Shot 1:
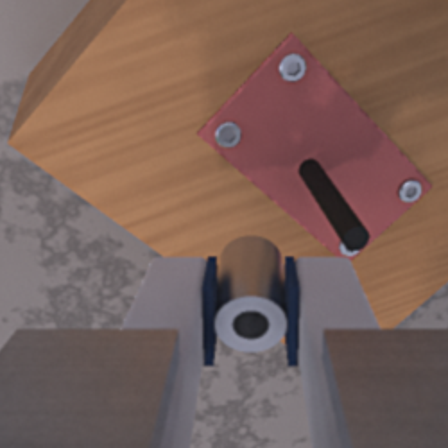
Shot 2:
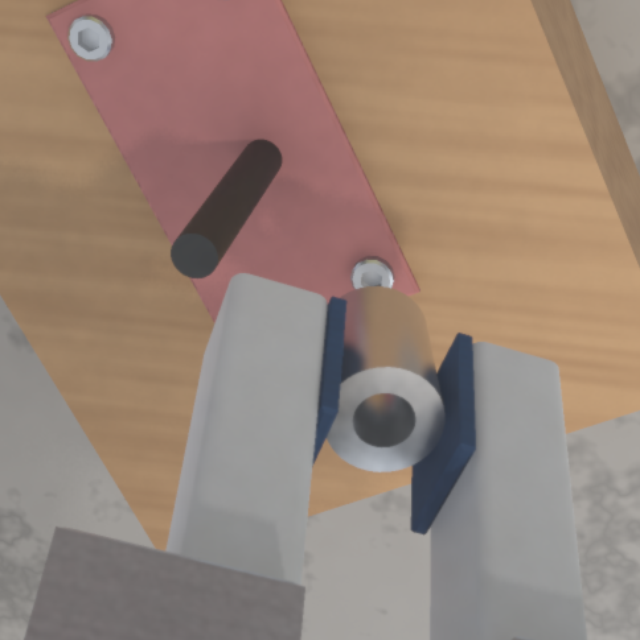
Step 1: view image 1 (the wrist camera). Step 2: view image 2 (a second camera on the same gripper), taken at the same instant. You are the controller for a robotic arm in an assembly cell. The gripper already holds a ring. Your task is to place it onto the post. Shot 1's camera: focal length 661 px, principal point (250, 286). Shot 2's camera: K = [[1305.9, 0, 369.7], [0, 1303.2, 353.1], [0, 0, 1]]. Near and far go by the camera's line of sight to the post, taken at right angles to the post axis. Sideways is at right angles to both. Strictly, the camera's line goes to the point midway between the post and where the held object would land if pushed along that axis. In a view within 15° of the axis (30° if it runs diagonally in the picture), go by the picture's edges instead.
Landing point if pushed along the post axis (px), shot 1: (247, 252)
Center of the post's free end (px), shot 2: (194, 256)
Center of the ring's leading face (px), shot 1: (250, 261)
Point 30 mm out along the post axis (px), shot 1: (409, 317)
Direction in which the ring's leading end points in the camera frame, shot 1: [0.00, -0.59, 0.81]
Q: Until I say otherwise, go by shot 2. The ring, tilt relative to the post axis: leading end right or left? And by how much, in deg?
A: Left, 11°
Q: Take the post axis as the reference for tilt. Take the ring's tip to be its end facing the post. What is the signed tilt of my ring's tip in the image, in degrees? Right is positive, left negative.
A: -11°
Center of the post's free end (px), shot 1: (356, 239)
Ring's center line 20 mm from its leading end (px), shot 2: (383, 415)
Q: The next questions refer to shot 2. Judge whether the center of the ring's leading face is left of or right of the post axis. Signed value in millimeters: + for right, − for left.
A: +24.1
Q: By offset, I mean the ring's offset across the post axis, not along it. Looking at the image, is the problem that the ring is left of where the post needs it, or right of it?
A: It's right of it.
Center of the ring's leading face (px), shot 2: (373, 333)
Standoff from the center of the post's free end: 3.8 mm
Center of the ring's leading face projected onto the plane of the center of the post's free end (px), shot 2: (378, 320)
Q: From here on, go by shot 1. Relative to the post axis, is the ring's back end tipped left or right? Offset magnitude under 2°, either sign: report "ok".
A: Left
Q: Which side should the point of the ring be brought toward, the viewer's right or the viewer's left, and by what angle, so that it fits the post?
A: The viewer's left, 11°
